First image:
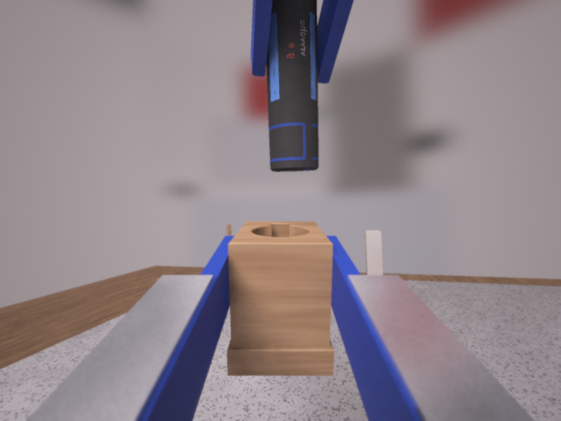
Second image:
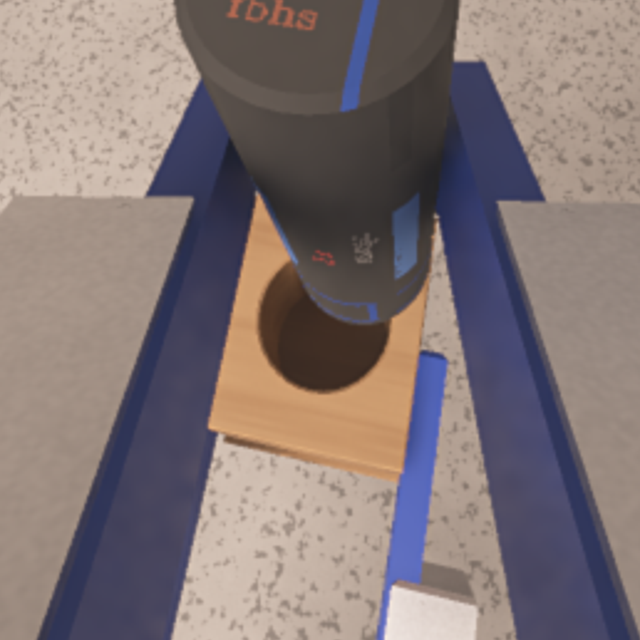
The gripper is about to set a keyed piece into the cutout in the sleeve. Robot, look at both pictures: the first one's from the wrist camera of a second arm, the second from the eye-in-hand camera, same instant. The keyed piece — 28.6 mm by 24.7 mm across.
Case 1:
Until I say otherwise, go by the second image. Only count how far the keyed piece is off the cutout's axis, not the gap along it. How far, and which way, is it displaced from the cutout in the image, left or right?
8.5 mm right

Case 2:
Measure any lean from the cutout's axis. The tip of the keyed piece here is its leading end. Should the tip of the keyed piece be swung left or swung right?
It should be swung left.

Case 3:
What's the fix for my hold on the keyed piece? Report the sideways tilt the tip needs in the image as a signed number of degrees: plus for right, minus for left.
-2°

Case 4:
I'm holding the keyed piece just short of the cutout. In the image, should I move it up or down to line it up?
down

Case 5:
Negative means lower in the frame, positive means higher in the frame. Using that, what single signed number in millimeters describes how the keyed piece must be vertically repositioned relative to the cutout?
-6.1 mm

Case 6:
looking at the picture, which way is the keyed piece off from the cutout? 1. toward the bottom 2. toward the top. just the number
2
